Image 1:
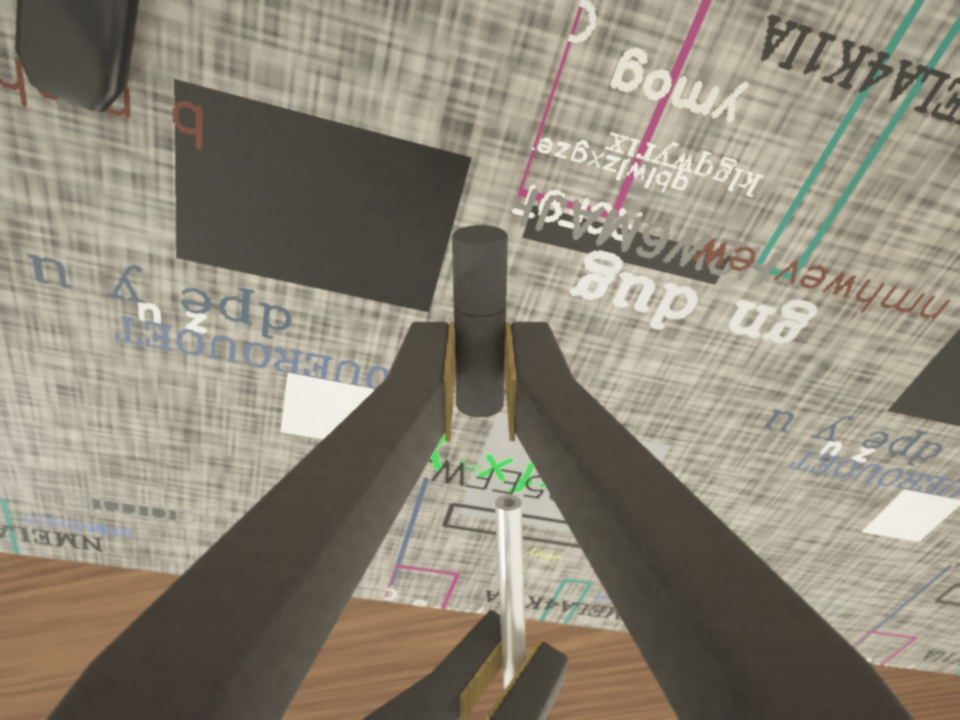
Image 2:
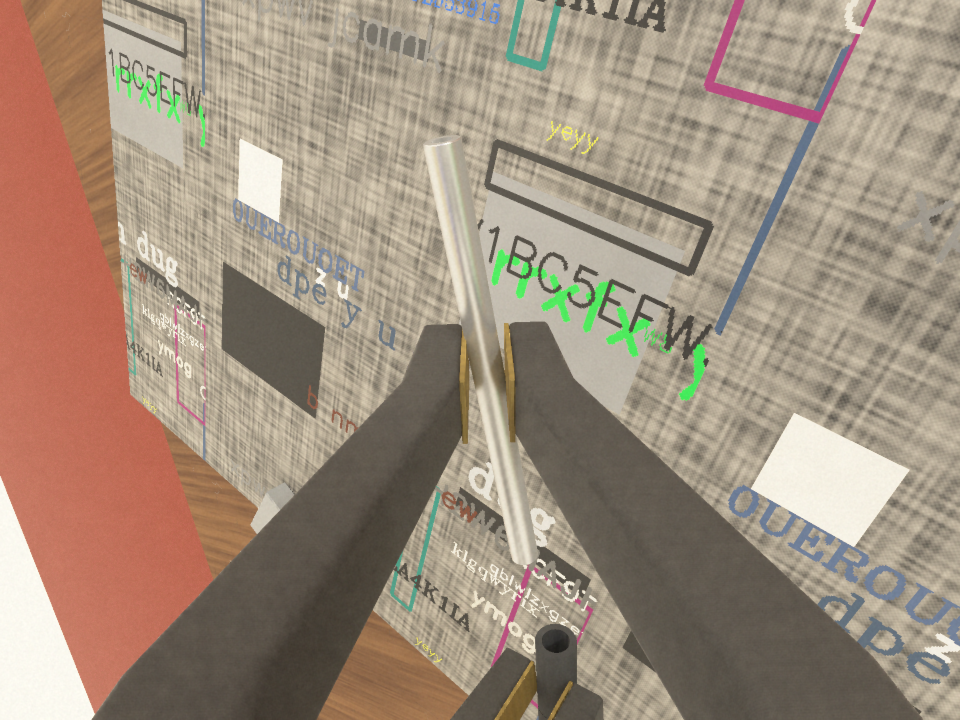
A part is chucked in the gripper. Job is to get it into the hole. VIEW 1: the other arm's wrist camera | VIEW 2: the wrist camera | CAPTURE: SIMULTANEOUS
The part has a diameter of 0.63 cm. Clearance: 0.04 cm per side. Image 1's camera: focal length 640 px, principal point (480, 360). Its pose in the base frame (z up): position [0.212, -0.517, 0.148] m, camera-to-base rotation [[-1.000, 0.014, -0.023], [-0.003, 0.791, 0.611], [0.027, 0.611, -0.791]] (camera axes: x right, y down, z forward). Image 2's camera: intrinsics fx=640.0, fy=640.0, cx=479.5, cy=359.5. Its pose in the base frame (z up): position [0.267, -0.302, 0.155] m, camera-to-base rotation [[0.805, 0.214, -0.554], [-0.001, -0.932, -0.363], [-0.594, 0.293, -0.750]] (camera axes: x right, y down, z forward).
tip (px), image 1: (508, 502)
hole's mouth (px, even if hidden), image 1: (479, 403)
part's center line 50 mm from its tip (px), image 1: (514, 655)
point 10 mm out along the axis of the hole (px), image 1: (479, 440)
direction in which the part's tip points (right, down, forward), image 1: [-0.05, -0.91, -0.41]
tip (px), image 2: (524, 554)
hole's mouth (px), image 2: (555, 640)
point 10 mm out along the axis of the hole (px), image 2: (555, 612)
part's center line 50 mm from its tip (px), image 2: (488, 376)
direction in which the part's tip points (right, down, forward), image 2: [0.17, 0.85, 0.50]
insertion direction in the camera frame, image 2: [0.07, 0.89, 0.45]
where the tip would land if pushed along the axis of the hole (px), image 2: (528, 635)
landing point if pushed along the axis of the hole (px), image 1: (511, 408)
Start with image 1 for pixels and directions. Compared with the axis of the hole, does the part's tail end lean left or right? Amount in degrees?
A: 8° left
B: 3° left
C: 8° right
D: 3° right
D
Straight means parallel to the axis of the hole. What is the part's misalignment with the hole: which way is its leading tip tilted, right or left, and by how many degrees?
Left, 3 degrees
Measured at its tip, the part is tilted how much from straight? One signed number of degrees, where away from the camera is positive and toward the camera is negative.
+6°
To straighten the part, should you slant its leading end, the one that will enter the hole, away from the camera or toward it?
toward
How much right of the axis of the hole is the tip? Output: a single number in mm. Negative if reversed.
6.7
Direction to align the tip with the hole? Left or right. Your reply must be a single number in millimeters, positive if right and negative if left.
-6.7
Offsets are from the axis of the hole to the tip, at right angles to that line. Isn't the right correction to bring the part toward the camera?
No
